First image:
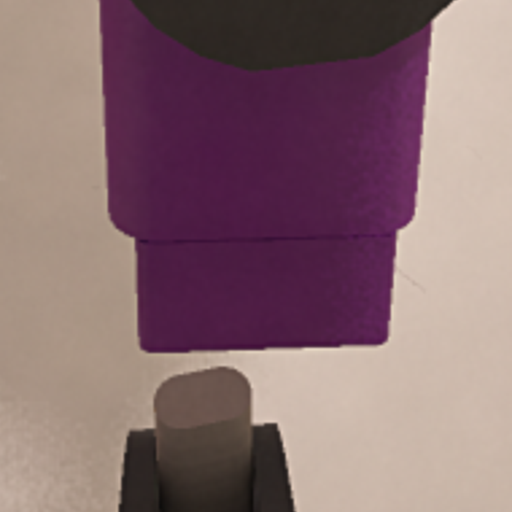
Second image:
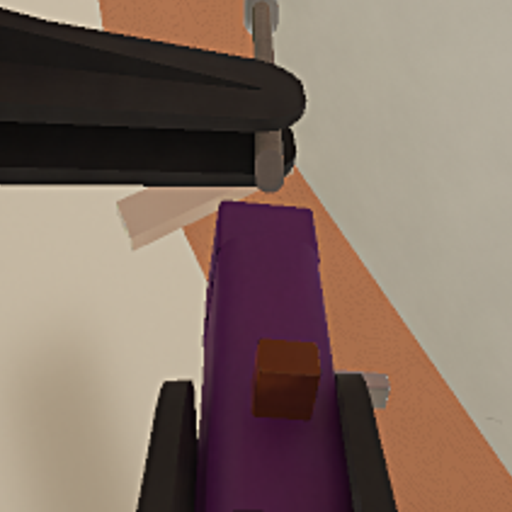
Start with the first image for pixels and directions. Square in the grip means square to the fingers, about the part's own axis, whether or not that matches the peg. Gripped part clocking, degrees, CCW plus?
-9°

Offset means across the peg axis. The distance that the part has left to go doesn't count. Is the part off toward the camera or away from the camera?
toward the camera

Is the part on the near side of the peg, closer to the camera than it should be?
Yes

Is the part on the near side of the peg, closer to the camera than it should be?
Yes

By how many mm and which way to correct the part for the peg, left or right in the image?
3.9 mm left

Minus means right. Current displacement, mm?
-3.9 mm

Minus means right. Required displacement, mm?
3.9 mm

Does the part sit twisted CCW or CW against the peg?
It sits twisted 9° CW.

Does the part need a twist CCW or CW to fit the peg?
It needs a 9° twist CCW.
